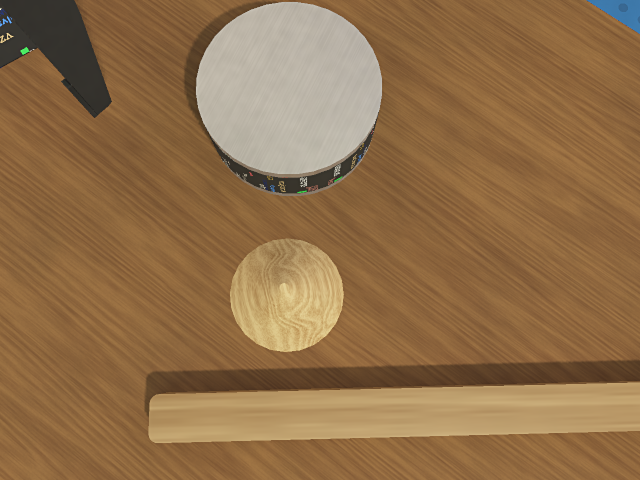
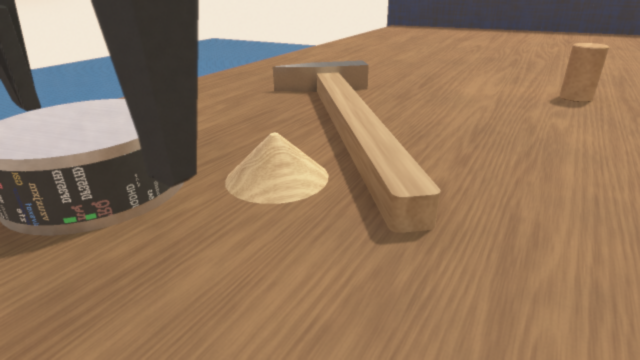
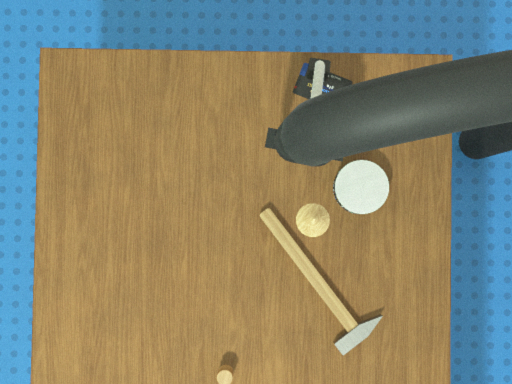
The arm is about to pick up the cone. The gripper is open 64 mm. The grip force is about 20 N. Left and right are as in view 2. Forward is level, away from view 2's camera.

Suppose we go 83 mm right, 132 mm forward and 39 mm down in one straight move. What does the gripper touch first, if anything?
Nothing
